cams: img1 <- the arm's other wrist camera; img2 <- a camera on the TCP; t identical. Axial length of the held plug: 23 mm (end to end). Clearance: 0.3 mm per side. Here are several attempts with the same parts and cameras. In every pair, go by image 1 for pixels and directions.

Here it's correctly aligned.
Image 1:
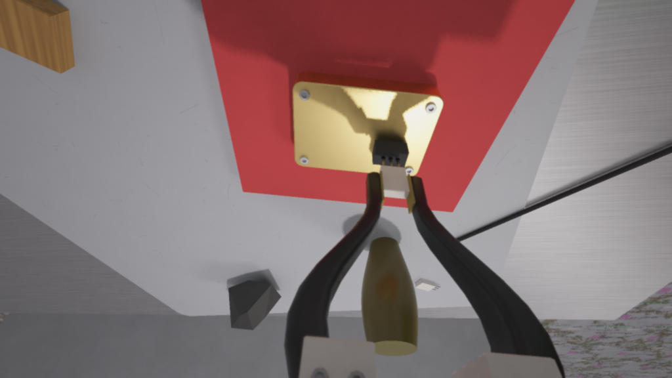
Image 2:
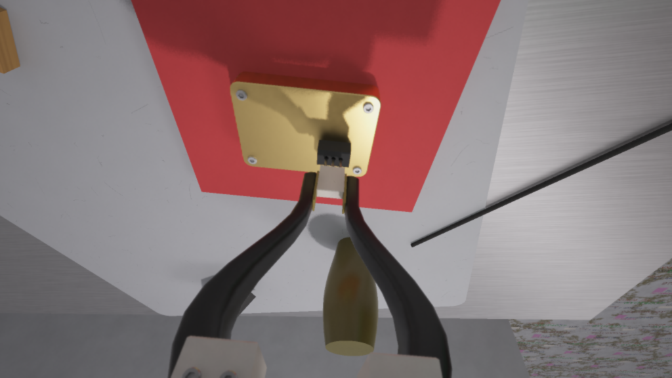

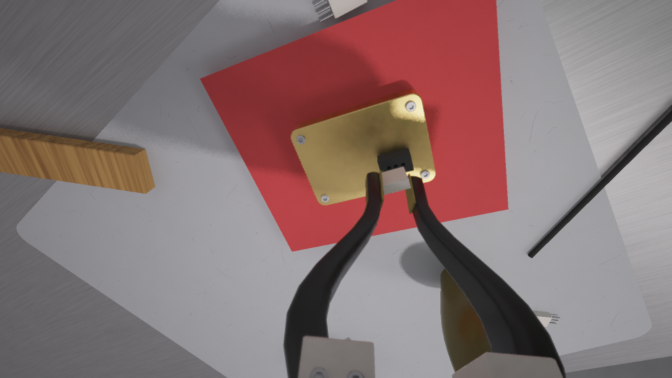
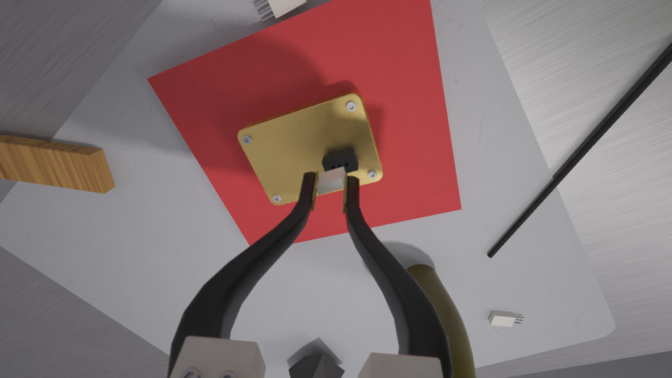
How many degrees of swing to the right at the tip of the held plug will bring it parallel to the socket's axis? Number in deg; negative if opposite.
+2
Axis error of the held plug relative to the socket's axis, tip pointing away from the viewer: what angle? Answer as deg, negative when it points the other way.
+7
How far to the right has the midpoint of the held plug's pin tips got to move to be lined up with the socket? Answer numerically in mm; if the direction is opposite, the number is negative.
+3
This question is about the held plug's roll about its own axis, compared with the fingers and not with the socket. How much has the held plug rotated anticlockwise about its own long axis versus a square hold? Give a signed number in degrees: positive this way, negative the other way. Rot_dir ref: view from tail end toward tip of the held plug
+24
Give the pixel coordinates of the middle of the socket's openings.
(395, 166)
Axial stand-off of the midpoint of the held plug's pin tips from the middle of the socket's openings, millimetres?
1 mm

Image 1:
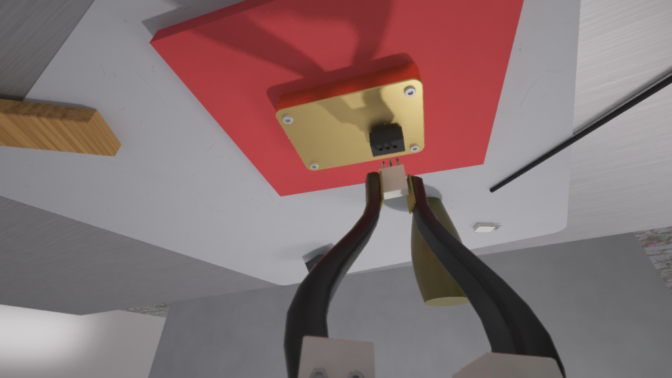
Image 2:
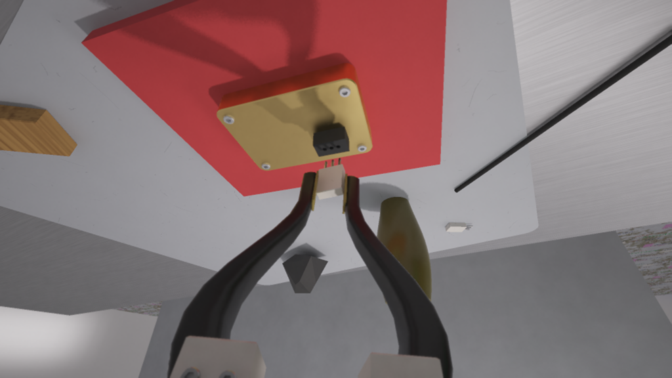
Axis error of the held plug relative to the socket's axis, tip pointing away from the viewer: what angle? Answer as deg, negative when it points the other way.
+14
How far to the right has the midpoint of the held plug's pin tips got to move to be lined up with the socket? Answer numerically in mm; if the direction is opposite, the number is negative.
0
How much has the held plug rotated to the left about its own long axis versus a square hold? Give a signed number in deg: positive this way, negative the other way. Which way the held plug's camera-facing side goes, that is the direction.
+23
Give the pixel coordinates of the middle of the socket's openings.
(387, 148)
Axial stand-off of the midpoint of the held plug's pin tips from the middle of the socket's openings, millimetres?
6 mm

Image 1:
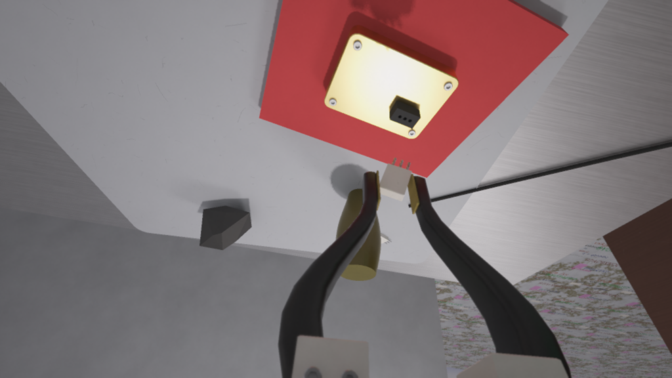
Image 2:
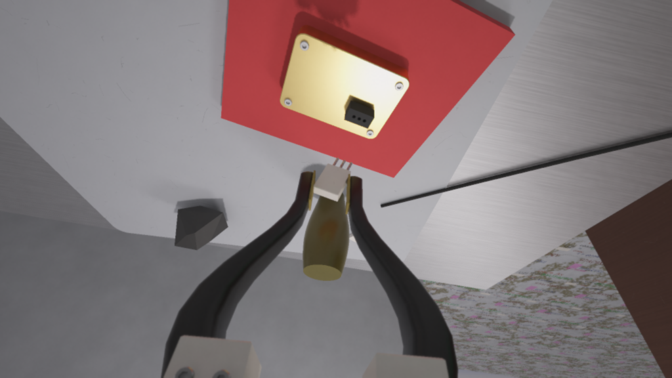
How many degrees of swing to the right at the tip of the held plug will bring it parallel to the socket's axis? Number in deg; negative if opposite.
-15
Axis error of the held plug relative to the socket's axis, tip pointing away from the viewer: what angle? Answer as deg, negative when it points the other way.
+8
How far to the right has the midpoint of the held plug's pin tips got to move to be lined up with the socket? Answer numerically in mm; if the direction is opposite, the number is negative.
+3
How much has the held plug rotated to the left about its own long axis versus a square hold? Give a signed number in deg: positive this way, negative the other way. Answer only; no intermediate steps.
0
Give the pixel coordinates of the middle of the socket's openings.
(405, 118)
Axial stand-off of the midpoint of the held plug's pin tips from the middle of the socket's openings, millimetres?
45 mm
